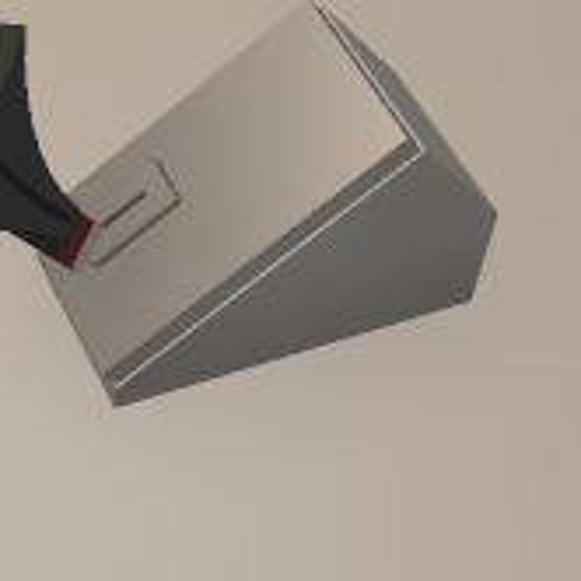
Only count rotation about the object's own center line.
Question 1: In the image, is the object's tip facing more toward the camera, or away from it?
away
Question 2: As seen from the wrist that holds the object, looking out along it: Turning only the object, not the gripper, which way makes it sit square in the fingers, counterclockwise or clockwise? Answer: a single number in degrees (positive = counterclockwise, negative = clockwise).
8
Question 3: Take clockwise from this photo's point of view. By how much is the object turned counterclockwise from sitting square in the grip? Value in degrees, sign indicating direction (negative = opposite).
-8
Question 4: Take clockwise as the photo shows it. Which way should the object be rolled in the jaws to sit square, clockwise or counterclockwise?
counterclockwise
